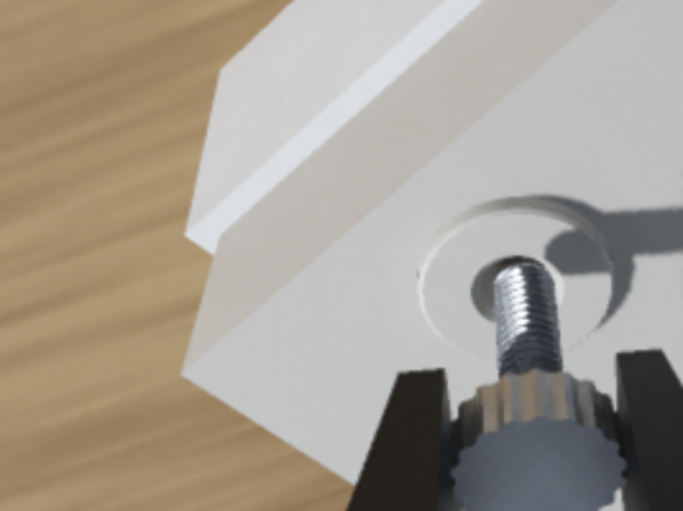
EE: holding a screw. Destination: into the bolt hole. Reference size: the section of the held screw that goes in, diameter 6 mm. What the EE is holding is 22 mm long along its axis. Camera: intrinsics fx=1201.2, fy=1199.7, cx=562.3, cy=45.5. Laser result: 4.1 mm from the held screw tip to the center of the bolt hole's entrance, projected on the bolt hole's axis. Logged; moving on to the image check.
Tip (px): (524, 284)
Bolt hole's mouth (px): (517, 291)
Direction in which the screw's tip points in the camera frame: [-0.08, -0.53, 0.85]
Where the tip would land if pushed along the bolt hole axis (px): (522, 258)
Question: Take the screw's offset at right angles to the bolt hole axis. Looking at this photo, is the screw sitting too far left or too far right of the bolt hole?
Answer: It's sitting too far right.
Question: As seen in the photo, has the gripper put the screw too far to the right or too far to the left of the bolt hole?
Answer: It has put it too far to the right.
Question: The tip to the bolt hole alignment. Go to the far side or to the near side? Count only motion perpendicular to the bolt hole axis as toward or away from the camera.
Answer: Far side
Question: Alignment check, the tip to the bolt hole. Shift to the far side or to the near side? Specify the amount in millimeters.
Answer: Far side, 4 mm
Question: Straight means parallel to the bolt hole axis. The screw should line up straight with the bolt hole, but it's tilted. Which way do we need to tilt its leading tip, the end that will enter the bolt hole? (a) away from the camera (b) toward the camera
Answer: a
